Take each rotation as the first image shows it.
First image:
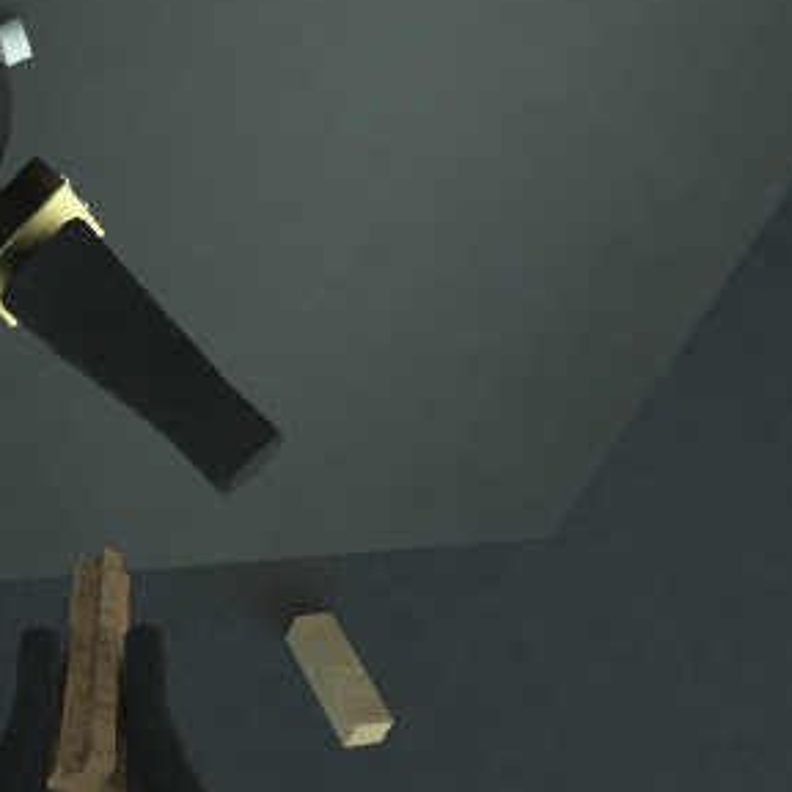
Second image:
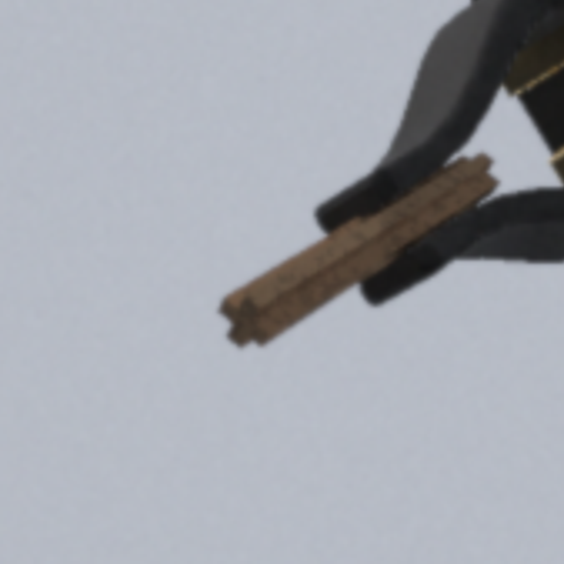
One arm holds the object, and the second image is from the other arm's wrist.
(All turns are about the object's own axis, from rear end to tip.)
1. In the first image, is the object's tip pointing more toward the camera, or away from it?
Away

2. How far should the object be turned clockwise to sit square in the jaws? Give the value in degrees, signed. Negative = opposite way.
-27
